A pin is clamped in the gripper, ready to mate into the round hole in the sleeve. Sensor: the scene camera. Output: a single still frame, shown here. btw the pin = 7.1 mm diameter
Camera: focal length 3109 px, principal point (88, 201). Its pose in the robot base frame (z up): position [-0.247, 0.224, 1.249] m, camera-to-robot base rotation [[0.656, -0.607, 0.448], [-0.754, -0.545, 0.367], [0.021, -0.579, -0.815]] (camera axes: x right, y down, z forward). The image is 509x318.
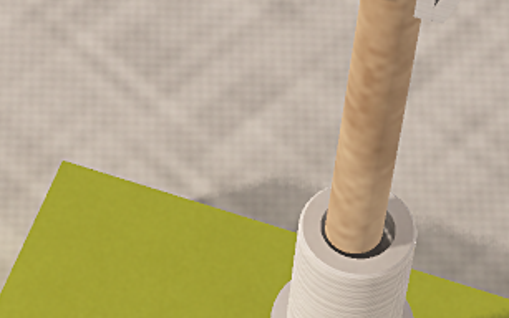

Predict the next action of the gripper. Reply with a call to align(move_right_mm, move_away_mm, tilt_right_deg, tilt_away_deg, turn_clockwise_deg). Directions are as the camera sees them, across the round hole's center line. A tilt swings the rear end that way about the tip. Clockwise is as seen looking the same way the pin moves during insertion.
align(0.5, 0.5, 0, 0, 0)

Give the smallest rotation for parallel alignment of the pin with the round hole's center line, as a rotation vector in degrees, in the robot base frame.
[0, 0, 0]

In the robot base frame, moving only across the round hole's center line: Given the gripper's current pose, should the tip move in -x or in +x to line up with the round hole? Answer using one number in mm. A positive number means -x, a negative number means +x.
-0.7

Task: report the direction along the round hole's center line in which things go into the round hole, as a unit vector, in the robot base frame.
[0.00, 0.00, -1.00]

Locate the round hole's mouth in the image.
(358, 228)

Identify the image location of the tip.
(353, 229)

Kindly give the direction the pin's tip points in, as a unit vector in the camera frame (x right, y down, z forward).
[-0.02, 0.57, 0.82]

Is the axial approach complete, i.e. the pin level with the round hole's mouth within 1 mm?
Yes

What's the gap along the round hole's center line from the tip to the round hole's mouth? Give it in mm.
0.2 mm

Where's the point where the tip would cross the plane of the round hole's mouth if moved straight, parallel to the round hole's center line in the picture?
(353, 230)

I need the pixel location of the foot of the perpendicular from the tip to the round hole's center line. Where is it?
(358, 227)

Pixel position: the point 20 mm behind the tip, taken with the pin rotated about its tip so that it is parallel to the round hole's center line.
(369, 133)
